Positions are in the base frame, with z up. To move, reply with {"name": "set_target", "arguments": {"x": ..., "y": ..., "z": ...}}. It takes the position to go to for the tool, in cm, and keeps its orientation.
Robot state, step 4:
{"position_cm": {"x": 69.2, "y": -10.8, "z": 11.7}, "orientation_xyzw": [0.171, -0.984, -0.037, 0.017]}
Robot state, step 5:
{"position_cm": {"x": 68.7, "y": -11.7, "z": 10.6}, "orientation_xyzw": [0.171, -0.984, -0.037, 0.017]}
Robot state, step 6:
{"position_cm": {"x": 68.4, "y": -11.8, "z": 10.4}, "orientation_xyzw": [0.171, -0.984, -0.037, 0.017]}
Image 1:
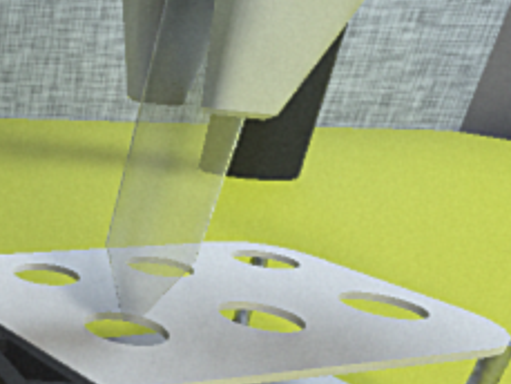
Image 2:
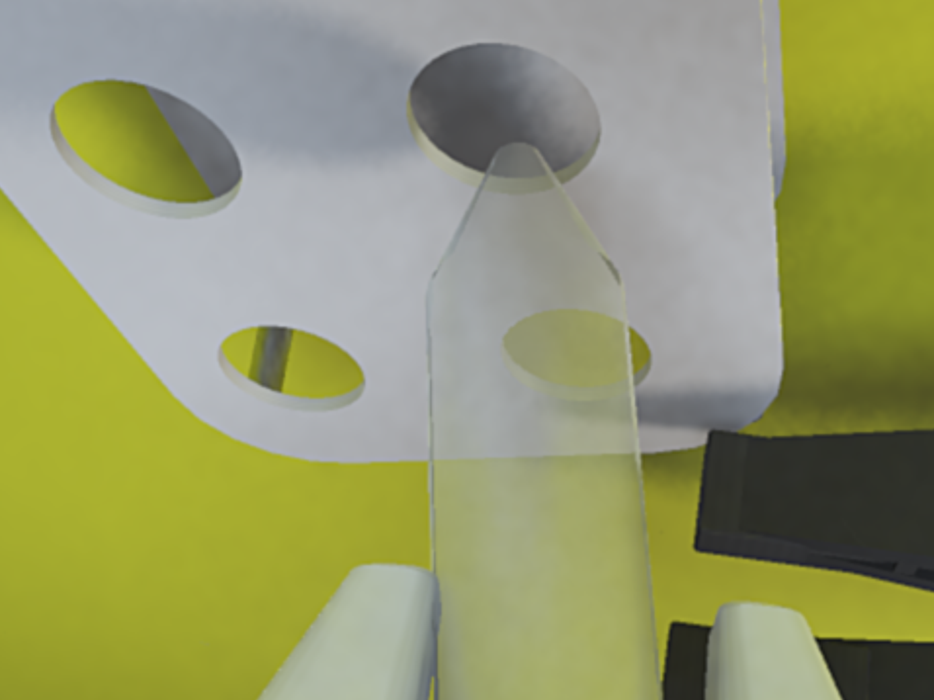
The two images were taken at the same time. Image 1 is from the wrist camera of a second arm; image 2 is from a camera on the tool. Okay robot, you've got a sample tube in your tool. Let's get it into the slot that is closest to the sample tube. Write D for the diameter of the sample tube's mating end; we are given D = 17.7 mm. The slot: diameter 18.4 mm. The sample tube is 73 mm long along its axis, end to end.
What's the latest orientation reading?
[0.171, -0.984, -0.037, 0.017]
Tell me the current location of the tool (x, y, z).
{"x": 68.4, "y": -11.8, "z": 10.4}
